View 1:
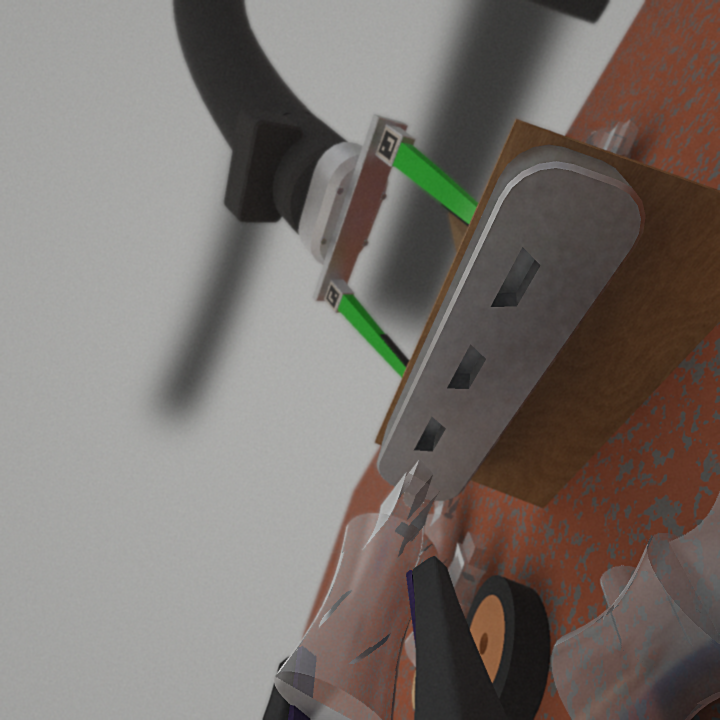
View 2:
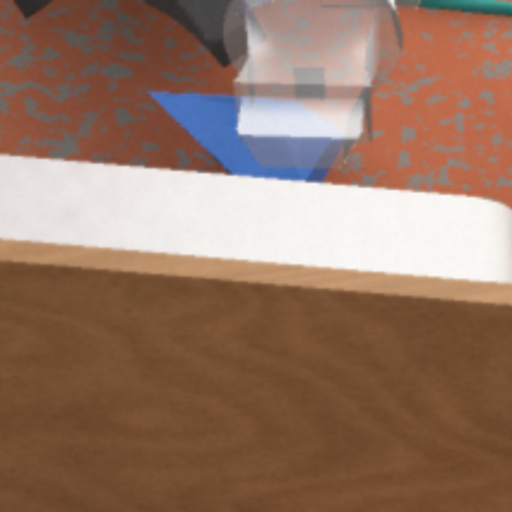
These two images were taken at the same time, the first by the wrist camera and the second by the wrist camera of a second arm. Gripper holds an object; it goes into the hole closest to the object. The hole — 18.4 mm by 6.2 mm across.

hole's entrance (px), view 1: [430, 437]
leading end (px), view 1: [416, 478]
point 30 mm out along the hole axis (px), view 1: [418, 508]
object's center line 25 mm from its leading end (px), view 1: [390, 547]
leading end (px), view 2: [299, 152]
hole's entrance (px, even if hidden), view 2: [304, 260]
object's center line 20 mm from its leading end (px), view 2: [310, 61]
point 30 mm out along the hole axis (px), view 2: [313, 134]
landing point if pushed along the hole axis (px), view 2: [291, 243]
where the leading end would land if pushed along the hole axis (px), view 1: [425, 430]

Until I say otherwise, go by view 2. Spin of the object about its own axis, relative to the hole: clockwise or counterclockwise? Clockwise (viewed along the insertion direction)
clockwise

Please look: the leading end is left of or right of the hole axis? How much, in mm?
left, 1.9 mm

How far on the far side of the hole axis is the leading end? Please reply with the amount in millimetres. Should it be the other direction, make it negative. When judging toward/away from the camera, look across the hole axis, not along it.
-2.7

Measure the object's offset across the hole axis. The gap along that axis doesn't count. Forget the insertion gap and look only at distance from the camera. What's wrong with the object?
Too close to the camera.

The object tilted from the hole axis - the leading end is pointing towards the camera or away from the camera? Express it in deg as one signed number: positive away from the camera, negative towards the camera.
7

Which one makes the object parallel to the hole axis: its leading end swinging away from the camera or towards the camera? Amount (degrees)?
towards, 7 degrees

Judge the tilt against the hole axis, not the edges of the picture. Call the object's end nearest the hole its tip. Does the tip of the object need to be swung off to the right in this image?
Yes.

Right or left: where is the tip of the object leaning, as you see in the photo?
left

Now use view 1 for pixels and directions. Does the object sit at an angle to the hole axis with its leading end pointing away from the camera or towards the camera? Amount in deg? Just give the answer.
0 degrees
